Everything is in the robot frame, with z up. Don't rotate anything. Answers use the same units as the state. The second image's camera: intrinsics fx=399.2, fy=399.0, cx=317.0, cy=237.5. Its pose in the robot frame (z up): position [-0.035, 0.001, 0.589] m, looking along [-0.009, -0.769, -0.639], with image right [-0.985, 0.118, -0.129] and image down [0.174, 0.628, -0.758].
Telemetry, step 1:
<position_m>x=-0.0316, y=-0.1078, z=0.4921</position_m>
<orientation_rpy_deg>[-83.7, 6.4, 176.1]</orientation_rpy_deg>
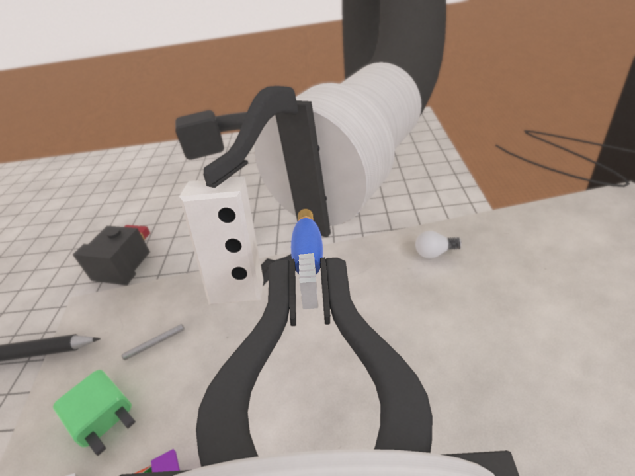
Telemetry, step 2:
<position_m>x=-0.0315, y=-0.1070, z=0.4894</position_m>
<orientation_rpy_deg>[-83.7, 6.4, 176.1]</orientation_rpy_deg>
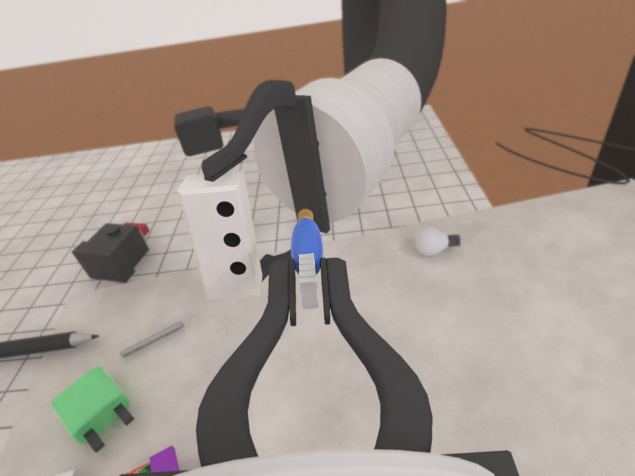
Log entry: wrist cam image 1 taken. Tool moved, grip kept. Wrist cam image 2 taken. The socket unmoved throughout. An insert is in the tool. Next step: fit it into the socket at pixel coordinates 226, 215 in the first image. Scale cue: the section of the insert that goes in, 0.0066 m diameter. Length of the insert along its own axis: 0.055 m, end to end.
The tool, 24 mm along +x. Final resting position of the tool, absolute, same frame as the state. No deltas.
x=-0.0075, y=-0.1070, z=0.4894
